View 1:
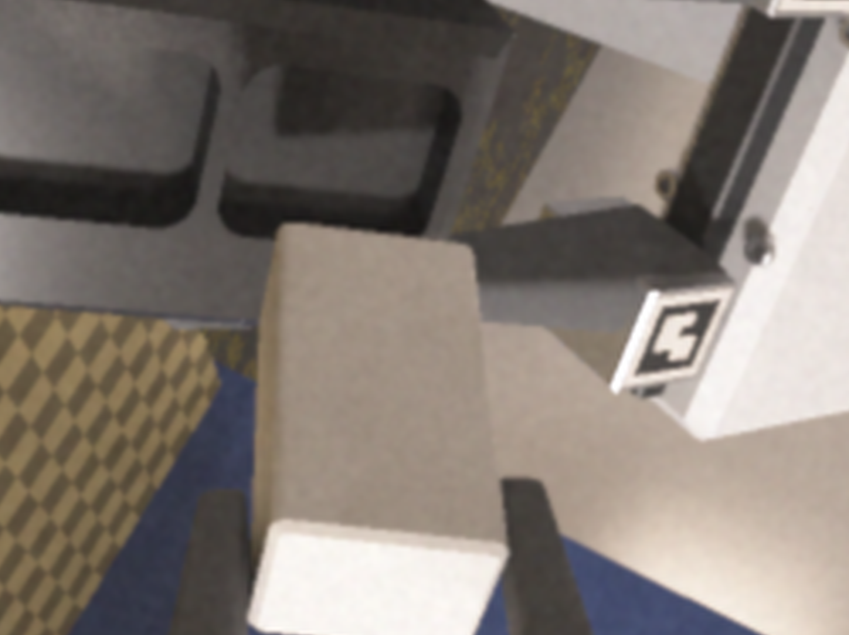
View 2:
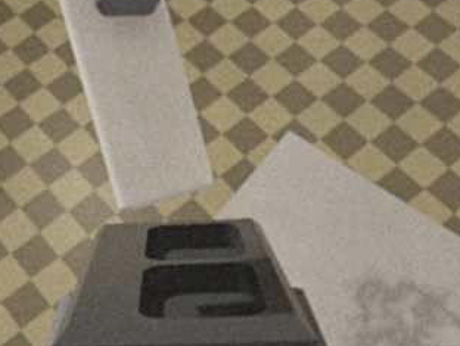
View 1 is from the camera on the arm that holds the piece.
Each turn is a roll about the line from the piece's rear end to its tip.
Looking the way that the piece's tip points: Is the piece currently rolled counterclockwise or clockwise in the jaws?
Clockwise
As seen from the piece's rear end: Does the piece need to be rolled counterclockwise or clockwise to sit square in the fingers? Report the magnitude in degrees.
13 deg counterclockwise
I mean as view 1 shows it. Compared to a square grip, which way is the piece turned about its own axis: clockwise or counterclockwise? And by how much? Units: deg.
13 deg clockwise
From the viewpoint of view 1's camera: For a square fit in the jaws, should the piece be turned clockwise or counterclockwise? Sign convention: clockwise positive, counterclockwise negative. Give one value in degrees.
-13
